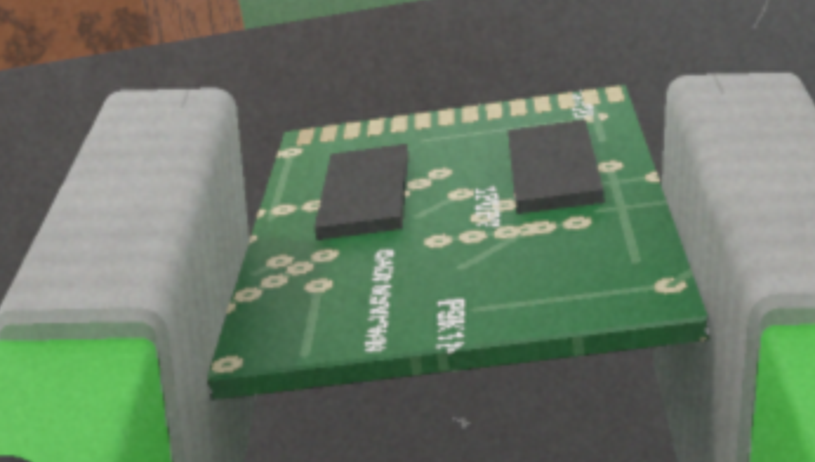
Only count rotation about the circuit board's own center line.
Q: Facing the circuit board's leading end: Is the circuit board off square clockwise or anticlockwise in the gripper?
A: Clockwise
